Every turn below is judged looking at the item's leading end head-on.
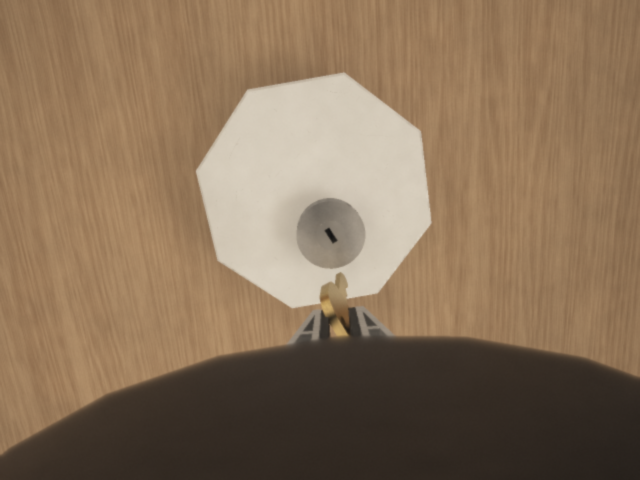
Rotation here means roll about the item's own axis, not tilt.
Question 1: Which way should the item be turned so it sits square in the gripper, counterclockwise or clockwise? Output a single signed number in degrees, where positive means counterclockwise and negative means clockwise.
25
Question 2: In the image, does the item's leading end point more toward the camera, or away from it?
Away
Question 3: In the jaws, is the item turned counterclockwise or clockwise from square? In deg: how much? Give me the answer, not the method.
Clockwise, 25 deg
